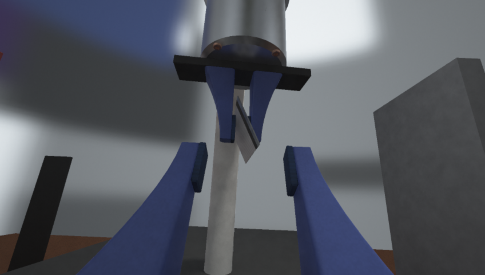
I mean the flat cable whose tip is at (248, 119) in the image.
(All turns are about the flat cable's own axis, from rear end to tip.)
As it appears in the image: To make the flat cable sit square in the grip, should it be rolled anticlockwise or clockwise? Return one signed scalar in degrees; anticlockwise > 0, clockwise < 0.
-25.1
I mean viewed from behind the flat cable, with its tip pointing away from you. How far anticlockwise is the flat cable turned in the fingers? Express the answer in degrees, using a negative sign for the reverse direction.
-25.1
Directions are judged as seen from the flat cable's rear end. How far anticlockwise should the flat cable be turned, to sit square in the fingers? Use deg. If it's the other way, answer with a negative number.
25.1
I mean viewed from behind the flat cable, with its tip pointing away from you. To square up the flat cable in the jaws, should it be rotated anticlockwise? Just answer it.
Yes
